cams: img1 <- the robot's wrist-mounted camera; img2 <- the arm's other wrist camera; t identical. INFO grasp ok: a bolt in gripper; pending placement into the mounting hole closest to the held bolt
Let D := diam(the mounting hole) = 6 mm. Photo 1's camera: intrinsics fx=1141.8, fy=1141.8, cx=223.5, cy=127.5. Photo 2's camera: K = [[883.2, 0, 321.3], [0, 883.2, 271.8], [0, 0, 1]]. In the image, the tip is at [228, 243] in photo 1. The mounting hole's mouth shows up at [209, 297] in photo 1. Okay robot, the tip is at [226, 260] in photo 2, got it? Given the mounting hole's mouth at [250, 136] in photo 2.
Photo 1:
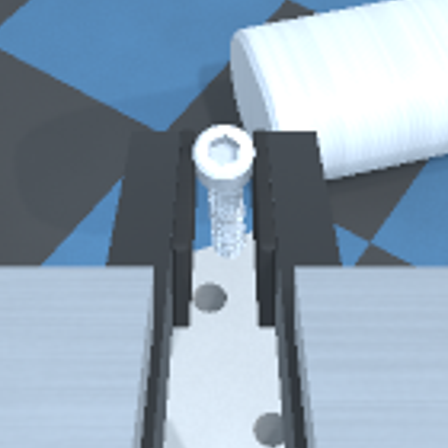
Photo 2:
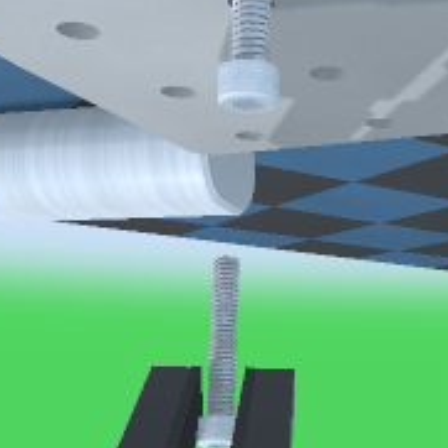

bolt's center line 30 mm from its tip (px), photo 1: [224, 164]
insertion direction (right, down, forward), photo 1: [0.00, 0.65, 0.76]
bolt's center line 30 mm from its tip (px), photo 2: [220, 422]
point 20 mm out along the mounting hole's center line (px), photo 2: [247, 237]
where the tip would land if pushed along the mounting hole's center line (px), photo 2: [231, 126]
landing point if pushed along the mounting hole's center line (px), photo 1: [228, 328]

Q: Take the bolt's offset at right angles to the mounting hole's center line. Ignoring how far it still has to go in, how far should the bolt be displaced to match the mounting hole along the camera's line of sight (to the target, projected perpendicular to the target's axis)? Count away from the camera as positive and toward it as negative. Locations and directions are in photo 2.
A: +6 mm

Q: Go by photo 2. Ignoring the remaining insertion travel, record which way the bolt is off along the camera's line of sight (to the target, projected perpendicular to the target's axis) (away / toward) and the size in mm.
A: Toward, 6 mm

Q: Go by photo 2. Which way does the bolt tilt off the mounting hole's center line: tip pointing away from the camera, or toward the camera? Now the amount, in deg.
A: away, 14 degrees

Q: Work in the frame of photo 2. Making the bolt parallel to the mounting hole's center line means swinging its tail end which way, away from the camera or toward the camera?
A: away

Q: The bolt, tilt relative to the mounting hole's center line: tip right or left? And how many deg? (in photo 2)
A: 0 degrees
